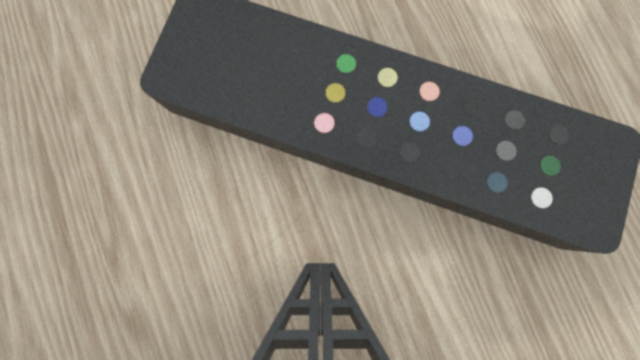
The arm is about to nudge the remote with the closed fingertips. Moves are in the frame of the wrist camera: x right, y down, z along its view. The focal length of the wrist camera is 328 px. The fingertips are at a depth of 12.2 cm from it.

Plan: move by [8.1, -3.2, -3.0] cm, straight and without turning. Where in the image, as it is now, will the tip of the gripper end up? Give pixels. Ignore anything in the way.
[610, 179]

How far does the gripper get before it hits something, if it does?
All the way

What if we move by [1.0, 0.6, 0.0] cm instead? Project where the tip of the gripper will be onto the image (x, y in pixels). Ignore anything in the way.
[346, 282]

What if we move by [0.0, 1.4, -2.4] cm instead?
[320, 334]
